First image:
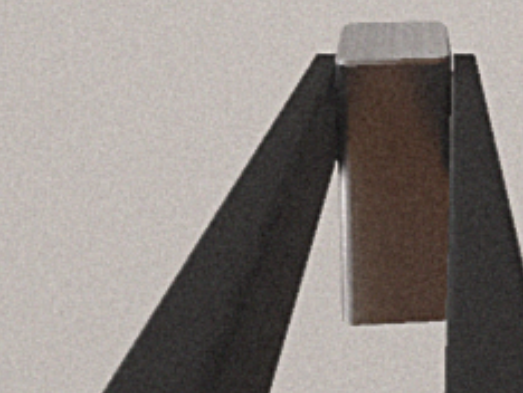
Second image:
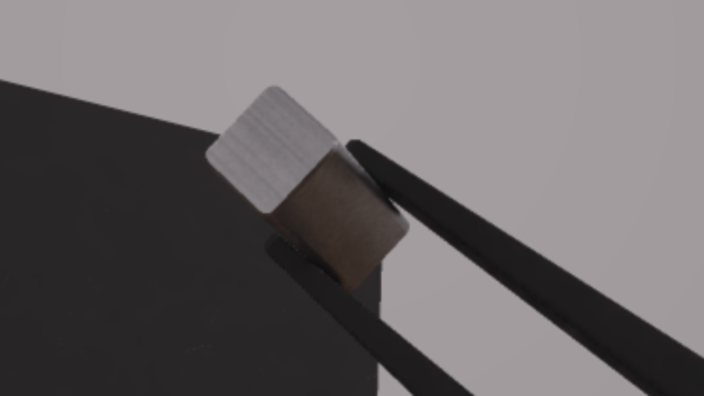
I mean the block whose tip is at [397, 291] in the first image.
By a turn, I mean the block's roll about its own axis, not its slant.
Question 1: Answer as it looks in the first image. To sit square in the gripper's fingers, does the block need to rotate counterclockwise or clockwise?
Clockwise
